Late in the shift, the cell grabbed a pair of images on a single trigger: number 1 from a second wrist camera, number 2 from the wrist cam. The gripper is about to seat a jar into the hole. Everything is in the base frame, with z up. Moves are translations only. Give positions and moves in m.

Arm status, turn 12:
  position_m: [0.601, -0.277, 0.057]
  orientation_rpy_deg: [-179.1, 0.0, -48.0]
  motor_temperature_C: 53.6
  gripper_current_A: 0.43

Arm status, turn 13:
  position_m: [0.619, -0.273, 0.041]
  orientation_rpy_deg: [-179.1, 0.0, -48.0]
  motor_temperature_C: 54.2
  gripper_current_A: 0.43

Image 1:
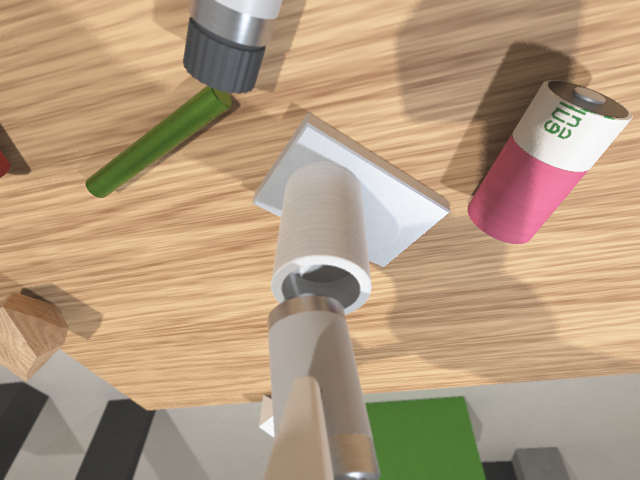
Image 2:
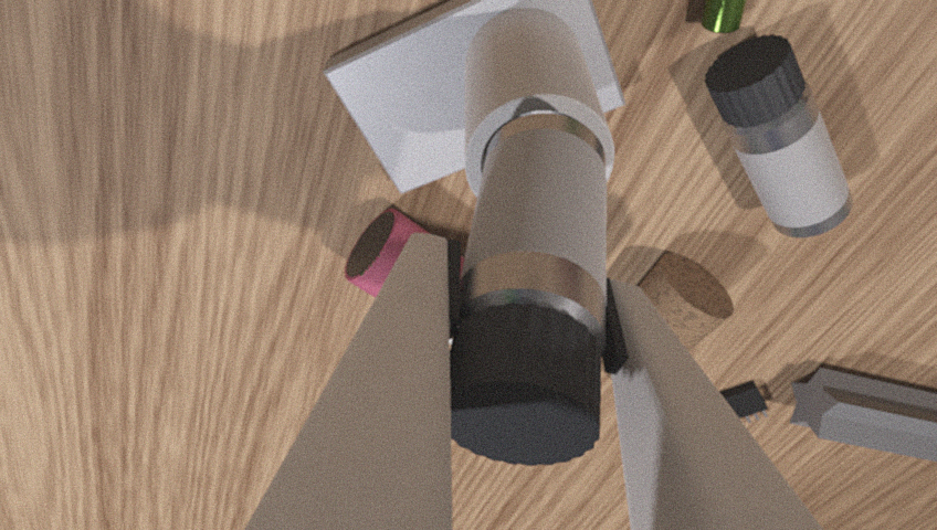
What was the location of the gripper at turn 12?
[0.601, -0.277, 0.057]
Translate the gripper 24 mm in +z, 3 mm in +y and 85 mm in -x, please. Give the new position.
[0.534, -0.270, 0.065]
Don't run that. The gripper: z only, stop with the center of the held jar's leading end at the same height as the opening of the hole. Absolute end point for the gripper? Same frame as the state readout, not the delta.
[0.619, -0.273, 0.035]
